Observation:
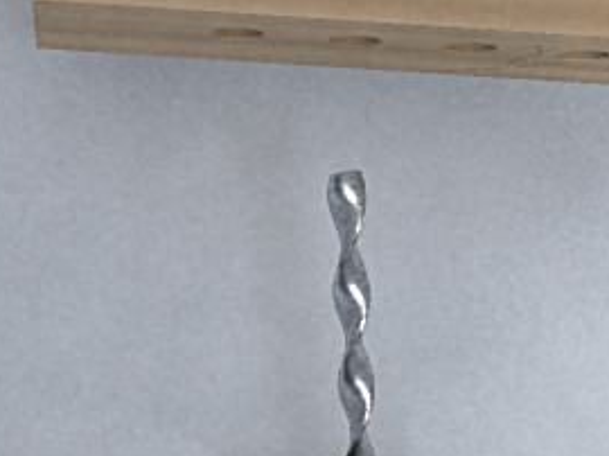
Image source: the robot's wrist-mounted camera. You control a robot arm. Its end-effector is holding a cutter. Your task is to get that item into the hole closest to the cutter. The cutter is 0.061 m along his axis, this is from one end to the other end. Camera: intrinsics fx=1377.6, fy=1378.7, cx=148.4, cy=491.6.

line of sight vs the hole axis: 78 deg
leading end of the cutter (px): (345, 172)
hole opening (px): (354, 41)
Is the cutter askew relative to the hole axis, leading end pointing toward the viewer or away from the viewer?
toward
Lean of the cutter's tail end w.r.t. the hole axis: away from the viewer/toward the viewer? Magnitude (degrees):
14 deg away
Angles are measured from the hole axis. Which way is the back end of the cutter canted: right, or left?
It's canted right.
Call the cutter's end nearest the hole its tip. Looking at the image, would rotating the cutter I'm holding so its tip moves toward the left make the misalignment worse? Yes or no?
Yes
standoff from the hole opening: 11.3 mm
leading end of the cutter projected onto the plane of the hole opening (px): (354, 38)
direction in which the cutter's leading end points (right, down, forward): [-0.10, -0.94, -0.32]
